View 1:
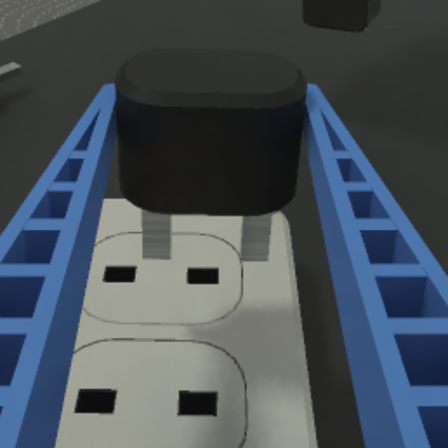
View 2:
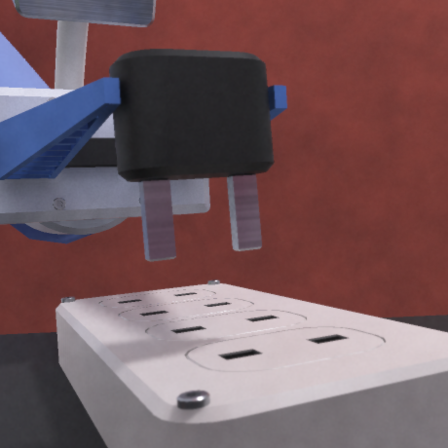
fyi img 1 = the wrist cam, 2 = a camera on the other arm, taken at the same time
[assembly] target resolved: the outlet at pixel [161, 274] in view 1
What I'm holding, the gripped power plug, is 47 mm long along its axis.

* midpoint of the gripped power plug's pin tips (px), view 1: (205, 255)
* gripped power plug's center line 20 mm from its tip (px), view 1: (207, 184)
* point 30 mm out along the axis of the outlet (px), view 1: (158, 181)
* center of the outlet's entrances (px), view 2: (285, 346)
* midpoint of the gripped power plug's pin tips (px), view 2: (205, 254)
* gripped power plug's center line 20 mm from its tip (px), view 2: (198, 172)
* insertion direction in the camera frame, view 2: [0.07, 1.00, 0.00]
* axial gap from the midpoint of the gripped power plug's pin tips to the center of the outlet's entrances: 21.4 mm
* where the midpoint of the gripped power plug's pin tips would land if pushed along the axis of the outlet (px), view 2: (211, 343)
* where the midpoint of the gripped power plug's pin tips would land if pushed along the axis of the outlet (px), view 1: (204, 323)

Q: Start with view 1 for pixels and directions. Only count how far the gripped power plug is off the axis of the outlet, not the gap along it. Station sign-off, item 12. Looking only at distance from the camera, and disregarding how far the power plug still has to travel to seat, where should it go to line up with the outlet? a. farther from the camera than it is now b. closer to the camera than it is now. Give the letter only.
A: a

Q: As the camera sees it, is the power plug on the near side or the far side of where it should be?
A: the near side

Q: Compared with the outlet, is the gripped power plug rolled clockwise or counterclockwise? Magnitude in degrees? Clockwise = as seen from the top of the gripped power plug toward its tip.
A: 1° counterclockwise

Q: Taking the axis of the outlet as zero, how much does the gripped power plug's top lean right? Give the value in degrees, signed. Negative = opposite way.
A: 1

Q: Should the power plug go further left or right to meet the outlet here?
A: left
